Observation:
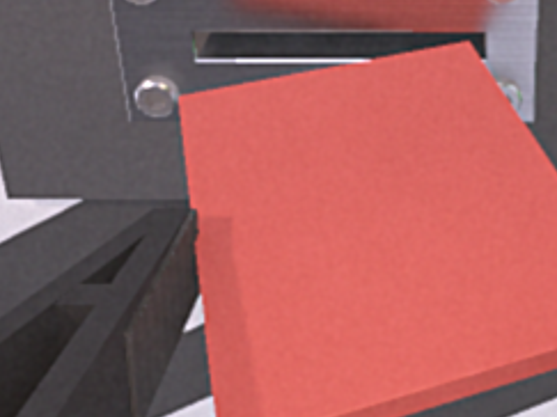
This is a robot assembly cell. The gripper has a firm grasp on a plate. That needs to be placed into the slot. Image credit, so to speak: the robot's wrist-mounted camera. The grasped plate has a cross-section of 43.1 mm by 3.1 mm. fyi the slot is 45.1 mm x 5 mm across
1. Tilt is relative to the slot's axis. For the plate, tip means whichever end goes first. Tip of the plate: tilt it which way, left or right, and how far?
19° to the right
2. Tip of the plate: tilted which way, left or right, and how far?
19° to the left
